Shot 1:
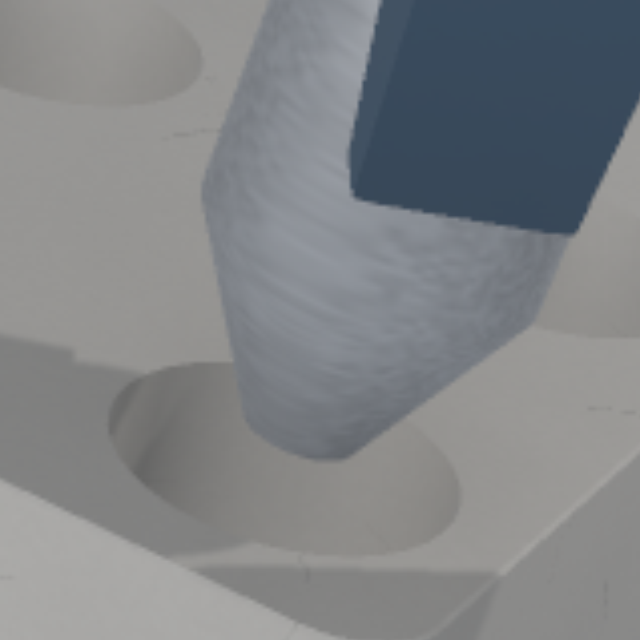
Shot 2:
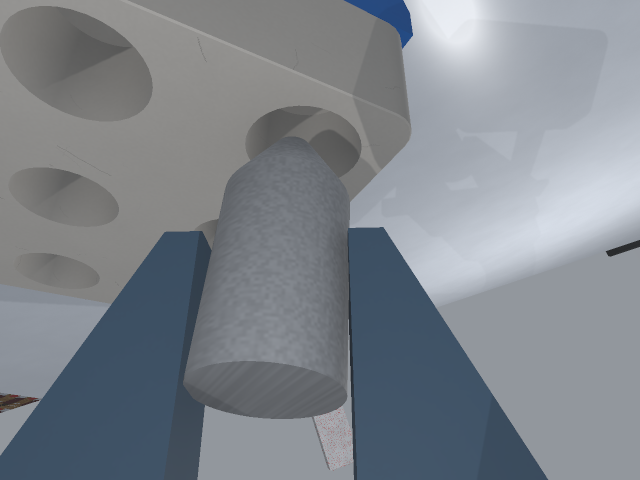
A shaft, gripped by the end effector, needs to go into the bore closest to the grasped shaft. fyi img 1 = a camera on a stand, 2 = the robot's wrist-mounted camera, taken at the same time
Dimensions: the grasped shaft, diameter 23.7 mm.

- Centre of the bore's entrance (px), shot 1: (285, 456)
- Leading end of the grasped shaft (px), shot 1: (299, 429)
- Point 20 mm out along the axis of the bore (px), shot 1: (358, 192)
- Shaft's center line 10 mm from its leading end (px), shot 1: (349, 300)
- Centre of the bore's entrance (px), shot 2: (303, 149)
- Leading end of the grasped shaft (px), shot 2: (293, 151)
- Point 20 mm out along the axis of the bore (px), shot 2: (300, 229)
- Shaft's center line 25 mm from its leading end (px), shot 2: (282, 248)
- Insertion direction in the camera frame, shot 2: [0.00, -0.86, 0.51]
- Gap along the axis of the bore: 1.1 mm
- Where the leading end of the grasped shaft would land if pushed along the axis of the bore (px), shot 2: (293, 147)
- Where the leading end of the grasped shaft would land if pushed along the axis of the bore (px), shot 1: (295, 443)
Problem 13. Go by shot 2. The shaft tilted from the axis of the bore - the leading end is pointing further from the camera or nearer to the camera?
Further
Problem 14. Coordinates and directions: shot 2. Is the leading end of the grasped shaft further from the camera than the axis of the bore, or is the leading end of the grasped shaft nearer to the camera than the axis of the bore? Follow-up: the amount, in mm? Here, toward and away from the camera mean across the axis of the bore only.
0.6 mm nearer
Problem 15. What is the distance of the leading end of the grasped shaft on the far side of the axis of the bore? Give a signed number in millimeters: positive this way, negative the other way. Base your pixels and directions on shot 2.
-0.6
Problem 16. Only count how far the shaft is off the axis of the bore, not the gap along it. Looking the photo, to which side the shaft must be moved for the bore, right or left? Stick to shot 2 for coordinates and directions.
Right
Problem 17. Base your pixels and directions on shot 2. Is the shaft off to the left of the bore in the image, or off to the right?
It's off to the left.
